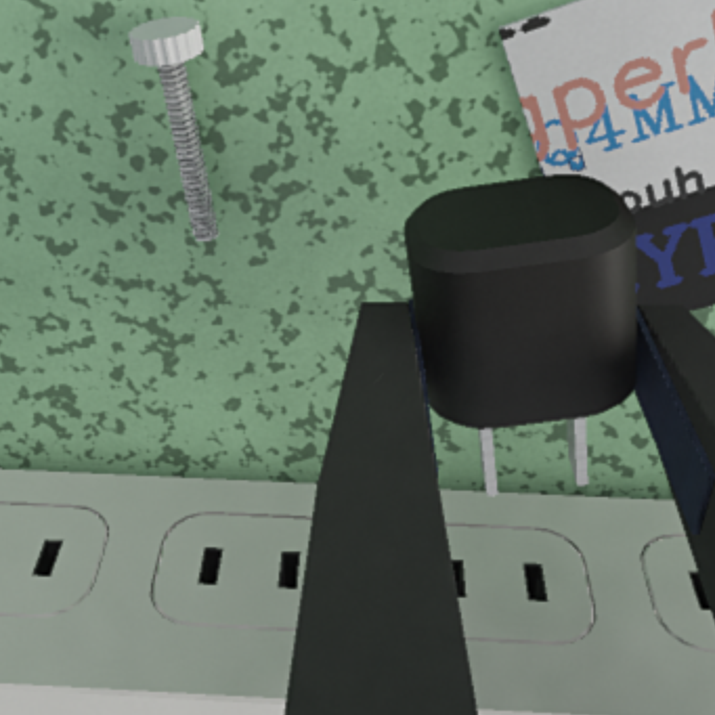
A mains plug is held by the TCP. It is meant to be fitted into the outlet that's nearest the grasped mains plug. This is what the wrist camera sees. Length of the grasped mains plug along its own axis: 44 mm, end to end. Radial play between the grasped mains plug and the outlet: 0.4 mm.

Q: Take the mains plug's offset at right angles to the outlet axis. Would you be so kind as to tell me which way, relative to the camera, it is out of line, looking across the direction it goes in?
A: Toward the camera
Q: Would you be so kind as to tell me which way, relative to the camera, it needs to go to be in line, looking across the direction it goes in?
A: Away from the camera
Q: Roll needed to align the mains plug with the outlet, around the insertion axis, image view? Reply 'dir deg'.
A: cw 3
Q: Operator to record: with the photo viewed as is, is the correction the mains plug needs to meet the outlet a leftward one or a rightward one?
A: Leftward
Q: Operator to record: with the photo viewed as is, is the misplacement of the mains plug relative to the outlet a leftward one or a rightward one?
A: Rightward
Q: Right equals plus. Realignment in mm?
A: -3.4 mm
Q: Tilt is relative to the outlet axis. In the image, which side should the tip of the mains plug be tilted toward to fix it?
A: Left
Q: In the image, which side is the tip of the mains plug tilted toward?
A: Right
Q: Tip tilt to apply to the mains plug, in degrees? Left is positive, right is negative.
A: +10°
